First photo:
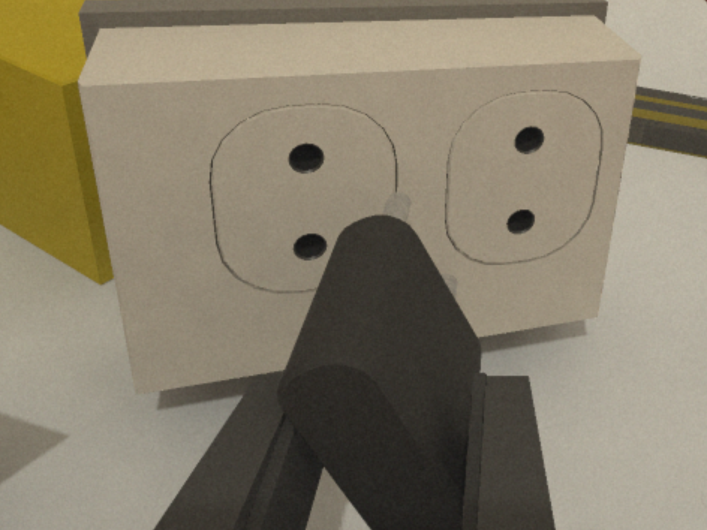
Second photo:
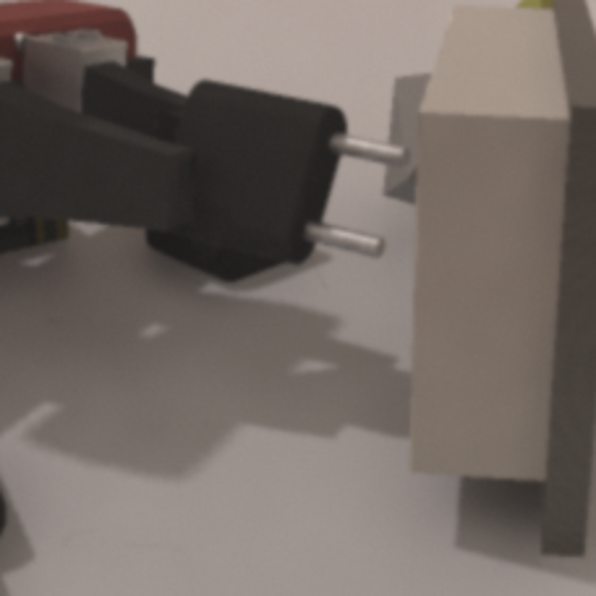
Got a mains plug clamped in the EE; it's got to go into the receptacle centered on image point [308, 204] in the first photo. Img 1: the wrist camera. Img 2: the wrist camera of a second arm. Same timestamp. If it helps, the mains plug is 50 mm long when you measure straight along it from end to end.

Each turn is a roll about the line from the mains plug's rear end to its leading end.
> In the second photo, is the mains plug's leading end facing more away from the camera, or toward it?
Toward
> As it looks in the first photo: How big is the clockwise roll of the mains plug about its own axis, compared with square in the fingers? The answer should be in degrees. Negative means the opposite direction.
-25
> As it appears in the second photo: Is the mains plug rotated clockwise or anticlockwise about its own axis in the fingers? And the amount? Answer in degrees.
Clockwise, 25°
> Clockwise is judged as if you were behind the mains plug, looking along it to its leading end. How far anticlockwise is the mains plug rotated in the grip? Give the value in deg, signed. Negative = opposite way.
25
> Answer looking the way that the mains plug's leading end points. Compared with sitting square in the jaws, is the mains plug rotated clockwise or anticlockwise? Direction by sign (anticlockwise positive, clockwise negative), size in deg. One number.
25
